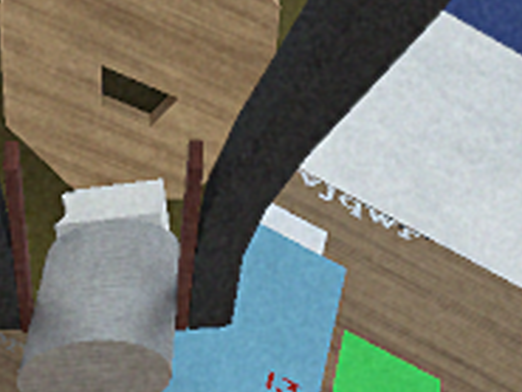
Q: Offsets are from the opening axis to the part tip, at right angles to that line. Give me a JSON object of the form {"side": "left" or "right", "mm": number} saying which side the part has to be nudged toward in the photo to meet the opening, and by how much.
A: {"side": "right", "mm": 2}
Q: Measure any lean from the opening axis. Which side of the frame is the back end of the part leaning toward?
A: Left
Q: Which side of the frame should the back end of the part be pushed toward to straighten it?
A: Right
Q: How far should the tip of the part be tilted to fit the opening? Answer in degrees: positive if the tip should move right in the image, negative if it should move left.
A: -3°
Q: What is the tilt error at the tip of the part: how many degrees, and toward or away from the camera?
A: 2° away from the camera
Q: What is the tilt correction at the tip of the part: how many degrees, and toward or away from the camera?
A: 2° toward the camera
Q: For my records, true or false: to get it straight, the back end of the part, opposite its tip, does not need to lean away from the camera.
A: False
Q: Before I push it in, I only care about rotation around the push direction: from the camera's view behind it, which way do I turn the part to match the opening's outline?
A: Clockwise
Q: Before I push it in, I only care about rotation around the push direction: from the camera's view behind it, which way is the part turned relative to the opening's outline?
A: Counterclockwise
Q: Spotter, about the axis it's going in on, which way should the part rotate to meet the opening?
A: Clockwise
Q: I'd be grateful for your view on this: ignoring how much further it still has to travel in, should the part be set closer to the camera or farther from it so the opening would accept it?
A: closer
